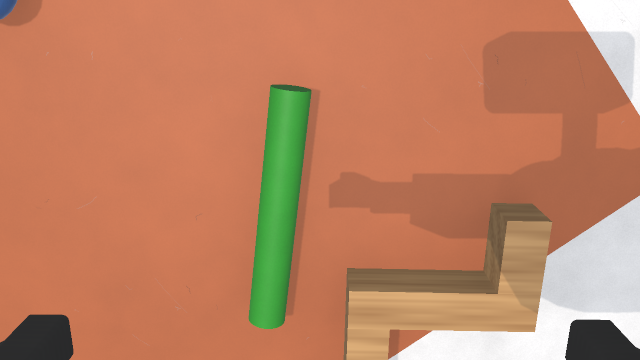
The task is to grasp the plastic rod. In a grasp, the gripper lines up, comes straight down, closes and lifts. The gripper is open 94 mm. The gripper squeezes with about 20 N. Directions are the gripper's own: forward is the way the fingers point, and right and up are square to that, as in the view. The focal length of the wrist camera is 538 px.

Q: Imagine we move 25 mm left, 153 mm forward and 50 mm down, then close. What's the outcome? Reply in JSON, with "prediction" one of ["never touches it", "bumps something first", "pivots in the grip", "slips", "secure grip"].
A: {"prediction": "never touches it"}

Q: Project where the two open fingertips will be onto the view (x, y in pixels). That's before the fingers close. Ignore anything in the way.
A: (174, 243) and (366, 244)
